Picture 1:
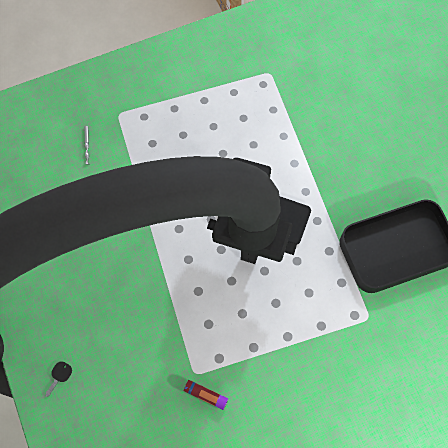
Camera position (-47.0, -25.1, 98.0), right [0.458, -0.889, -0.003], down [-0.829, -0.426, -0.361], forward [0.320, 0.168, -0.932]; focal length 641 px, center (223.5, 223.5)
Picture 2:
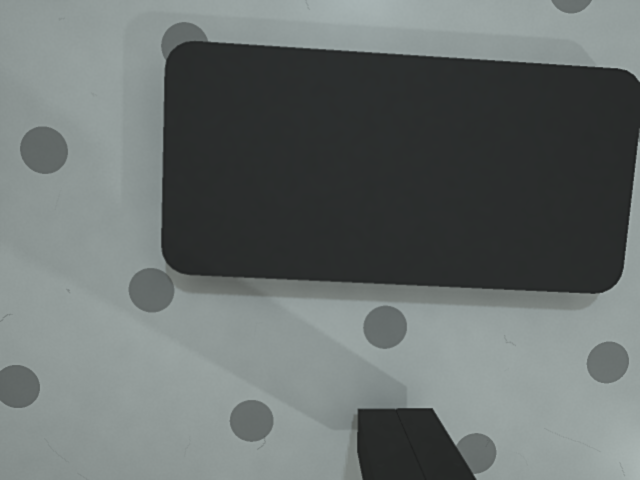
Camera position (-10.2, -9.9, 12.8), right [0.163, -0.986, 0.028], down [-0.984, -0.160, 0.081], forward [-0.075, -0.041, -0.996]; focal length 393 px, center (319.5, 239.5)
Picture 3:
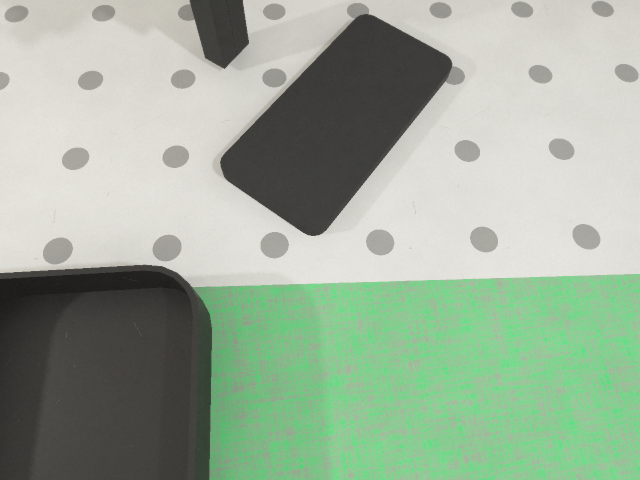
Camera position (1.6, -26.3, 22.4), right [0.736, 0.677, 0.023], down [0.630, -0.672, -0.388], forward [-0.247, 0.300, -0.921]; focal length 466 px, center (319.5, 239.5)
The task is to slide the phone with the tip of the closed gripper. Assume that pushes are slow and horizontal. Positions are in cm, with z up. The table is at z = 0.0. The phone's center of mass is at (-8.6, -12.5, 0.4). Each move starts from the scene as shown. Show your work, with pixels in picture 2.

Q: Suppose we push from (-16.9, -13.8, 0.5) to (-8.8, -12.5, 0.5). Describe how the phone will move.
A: Center of mass: (399, 173)
Path: (394, 429) to (399, 180)
The line of the push goes through the center of mass.
That leaves almost no lever to turn it.
Answer: It slides along with almost no turn.

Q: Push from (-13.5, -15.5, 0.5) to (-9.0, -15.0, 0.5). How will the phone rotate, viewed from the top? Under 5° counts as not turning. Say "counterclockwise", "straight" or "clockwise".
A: Center of mass: (399, 173)
Path: (463, 337) to (474, 199)
Looking along the push, its line passes 2.4 cm right of the center of mass.
Pushing on the right turns it counterclockwise.
Answer: counterclockwise

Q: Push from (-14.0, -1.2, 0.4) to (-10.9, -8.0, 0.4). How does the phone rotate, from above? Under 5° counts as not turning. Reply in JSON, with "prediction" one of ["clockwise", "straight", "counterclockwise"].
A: Center of mass: (399, 173)
Path: (15, 284) to (246, 221)
Looking along the push, its line passes 0.2 cm right of the center of mass.
That leaves almost no lever to turn it.
Answer: {"prediction": "straight"}

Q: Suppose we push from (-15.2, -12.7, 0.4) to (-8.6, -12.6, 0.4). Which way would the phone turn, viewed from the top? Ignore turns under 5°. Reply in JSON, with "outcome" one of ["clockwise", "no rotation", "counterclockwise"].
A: Center of mass: (399, 173)
Path: (369, 375) to (403, 172)
Looking along the push, its line passes 0.1 cm right of the center of mass.
That leaves almost no lever to turn it.
Answer: {"outcome": "no rotation"}
